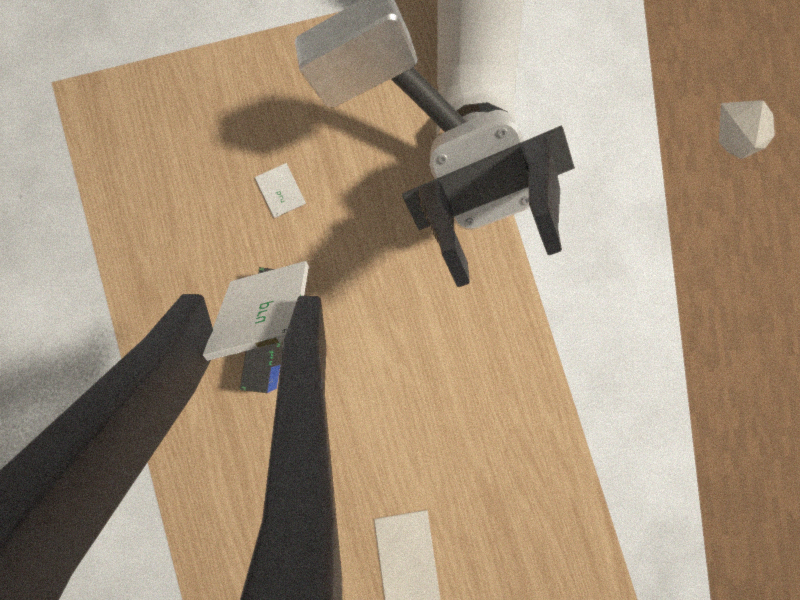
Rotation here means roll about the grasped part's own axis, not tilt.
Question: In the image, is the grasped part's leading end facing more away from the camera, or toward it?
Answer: Away

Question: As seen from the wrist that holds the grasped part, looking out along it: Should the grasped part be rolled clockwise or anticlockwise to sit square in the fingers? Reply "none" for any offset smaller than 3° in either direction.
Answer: Clockwise
